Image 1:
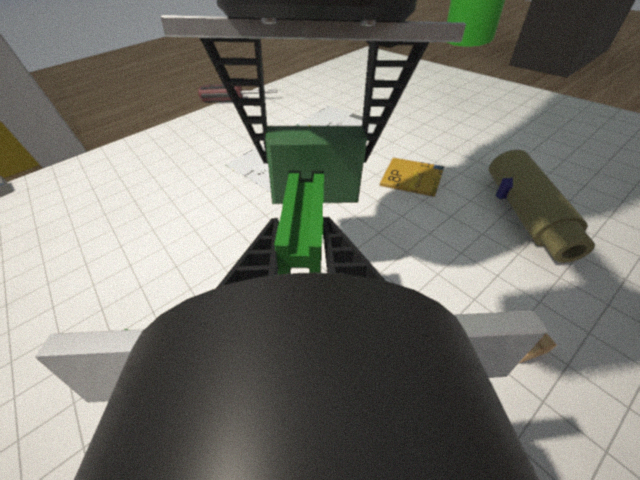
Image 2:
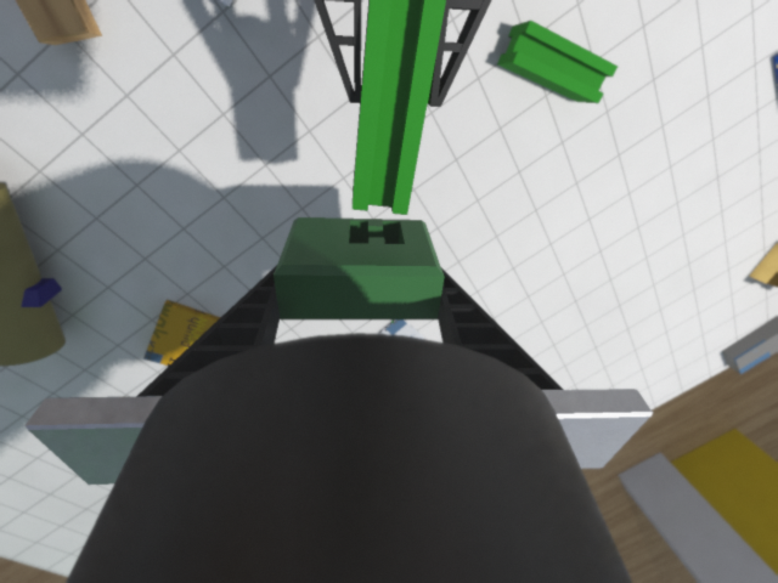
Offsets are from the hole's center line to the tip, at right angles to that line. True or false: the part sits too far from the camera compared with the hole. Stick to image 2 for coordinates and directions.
False

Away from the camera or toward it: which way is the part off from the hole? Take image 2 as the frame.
toward

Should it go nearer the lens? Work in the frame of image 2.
No

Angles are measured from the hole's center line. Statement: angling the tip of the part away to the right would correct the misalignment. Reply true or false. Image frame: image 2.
true

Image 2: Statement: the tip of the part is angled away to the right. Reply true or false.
false

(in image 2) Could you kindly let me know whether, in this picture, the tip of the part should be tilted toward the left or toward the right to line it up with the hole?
The tip should be tilted toward the right.
